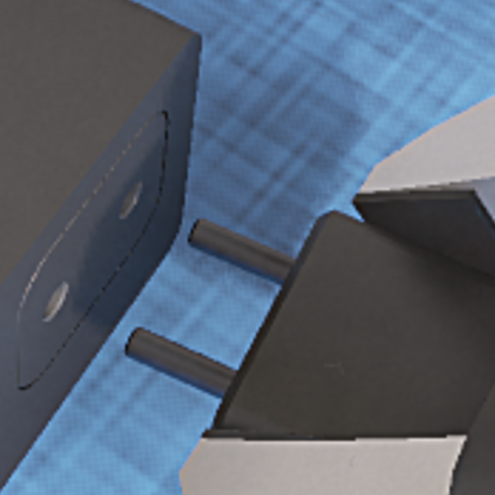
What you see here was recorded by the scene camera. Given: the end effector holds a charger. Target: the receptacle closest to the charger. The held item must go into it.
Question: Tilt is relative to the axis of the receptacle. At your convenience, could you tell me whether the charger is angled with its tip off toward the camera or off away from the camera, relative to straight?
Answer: Toward
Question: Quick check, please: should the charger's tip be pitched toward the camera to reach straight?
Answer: No
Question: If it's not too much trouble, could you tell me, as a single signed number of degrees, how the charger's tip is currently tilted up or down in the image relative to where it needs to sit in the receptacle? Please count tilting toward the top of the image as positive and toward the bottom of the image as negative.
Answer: -4°
